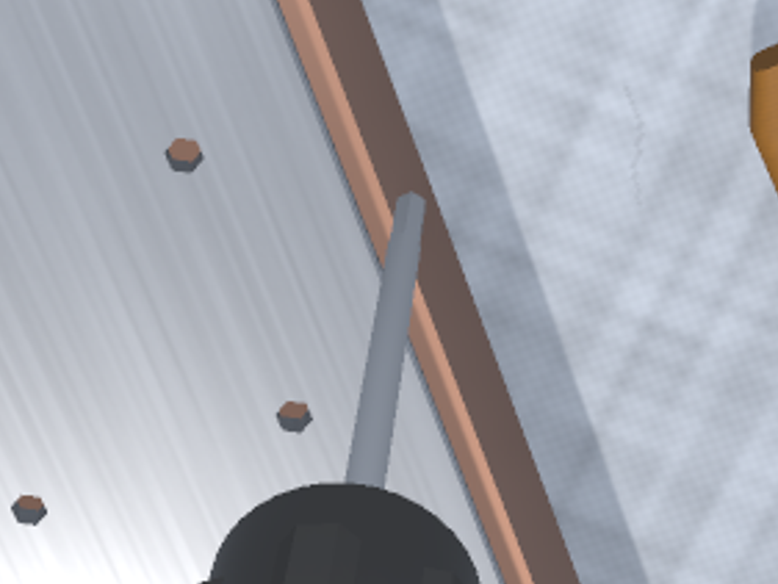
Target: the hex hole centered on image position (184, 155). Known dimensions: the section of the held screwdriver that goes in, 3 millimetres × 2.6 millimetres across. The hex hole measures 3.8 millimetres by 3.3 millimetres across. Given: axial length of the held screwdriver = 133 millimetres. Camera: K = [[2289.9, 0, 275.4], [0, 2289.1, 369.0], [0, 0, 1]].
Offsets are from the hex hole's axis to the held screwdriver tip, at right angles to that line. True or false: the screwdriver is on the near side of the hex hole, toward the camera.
False
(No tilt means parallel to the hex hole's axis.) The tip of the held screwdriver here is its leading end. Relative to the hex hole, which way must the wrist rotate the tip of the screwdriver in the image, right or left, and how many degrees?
Left, 8 degrees
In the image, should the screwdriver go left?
Yes
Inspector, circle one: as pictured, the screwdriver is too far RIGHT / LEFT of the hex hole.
Right
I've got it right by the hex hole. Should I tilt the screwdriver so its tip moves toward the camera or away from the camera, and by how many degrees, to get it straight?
Tip away from the camera, 2°
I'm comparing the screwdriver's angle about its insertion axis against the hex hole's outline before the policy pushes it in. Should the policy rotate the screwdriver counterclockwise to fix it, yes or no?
Yes.
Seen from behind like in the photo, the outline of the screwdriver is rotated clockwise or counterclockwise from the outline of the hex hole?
clockwise
